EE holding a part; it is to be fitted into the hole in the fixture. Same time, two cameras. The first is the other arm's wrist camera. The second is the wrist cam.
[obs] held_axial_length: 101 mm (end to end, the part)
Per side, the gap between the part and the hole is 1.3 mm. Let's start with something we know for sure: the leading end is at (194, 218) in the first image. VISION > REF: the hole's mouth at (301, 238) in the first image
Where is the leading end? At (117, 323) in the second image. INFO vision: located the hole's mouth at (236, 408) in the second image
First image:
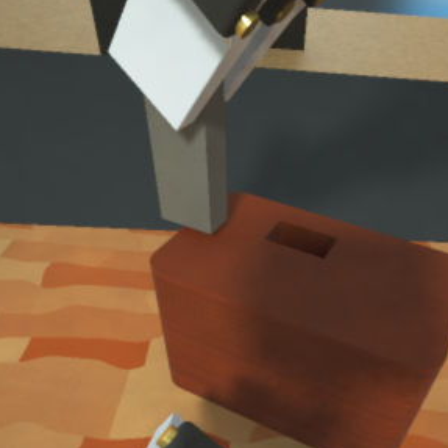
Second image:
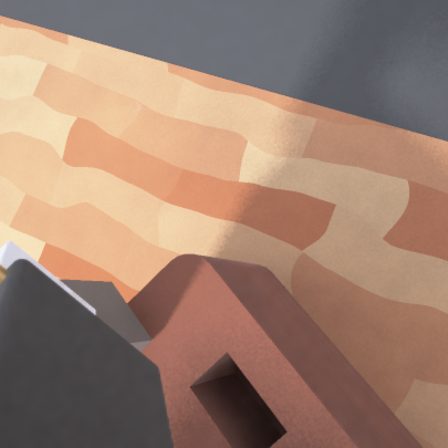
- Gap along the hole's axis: 2.9 mm
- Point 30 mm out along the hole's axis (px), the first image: (312, 146)
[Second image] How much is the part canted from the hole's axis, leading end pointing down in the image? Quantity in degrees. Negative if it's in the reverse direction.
0
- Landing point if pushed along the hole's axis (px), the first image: (195, 226)
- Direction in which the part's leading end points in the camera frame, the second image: [0.44, 0.24, 0.86]
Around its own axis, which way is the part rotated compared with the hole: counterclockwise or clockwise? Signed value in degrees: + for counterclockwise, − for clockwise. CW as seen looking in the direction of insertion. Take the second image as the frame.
0
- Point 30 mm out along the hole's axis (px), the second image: (184, 432)
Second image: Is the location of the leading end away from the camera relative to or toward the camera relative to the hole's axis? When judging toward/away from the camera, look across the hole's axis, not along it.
Away
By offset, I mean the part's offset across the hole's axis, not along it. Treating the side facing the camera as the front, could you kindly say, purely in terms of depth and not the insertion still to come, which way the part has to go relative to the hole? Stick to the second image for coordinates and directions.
Toward the front
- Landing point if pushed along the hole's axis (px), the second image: (123, 323)
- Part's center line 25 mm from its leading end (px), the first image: (188, 141)
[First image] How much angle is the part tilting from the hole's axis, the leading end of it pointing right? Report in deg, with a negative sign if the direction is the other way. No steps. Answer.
0
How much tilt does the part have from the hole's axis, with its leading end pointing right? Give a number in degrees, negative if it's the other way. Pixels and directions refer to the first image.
0
